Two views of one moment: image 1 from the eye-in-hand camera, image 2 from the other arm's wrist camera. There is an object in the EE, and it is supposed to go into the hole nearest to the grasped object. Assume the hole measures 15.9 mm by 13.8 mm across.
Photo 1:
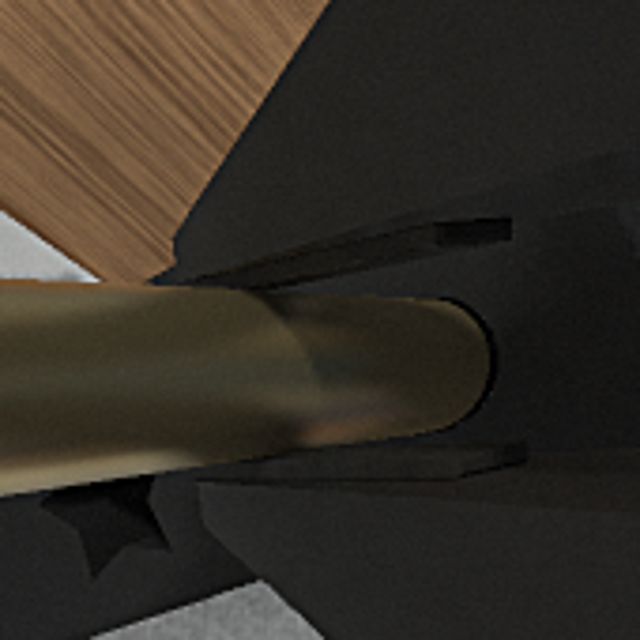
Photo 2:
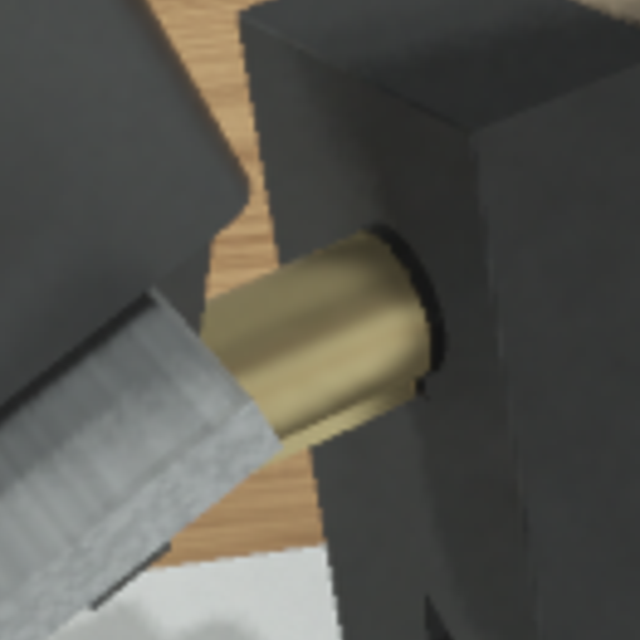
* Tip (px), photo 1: (422, 366)
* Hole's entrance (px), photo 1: (425, 365)
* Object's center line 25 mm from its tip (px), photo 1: (307, 372)
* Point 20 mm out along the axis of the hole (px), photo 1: (353, 379)
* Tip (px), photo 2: (392, 302)
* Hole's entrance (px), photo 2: (399, 298)
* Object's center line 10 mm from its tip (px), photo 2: (292, 348)
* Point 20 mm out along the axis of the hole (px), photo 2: (201, 385)
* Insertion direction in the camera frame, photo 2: [0.84, -0.30, 0.45]
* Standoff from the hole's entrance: 0.7 mm
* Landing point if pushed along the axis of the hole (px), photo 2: (399, 299)
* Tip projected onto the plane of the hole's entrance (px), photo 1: (424, 365)
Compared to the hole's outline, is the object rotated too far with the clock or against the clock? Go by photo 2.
with
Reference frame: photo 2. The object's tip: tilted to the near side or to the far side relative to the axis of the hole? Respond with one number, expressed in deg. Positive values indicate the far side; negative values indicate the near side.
-5.0
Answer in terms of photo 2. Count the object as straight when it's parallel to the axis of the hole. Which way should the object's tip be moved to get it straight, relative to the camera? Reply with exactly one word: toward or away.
away
